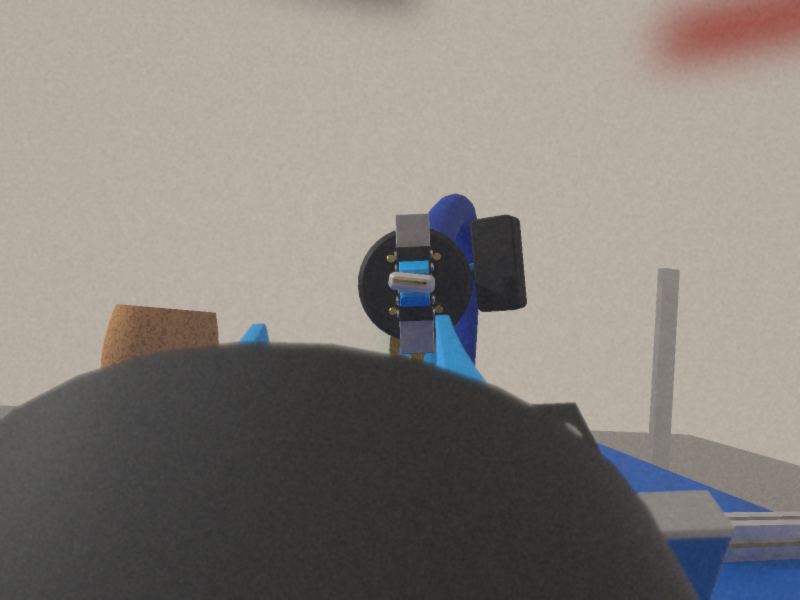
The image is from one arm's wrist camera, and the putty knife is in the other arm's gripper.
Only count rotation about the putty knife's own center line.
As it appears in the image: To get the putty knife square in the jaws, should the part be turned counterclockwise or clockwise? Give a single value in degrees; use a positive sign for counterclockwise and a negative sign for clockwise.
+8

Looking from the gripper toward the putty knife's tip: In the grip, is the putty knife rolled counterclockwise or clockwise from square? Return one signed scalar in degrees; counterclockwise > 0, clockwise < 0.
+8

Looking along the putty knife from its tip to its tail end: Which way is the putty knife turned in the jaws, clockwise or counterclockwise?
Clockwise
